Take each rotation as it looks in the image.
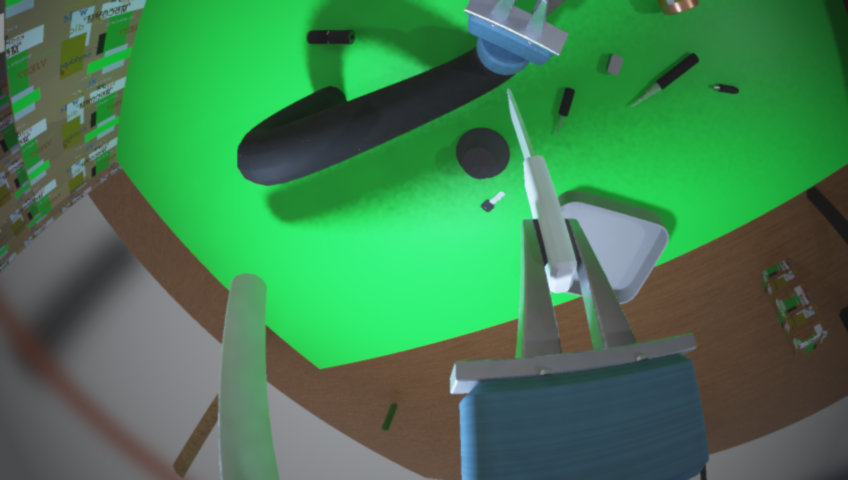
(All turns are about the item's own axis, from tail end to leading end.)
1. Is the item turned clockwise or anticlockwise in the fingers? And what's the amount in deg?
anticlockwise, 15 deg
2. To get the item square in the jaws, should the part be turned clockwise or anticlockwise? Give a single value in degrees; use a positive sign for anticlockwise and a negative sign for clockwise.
-15
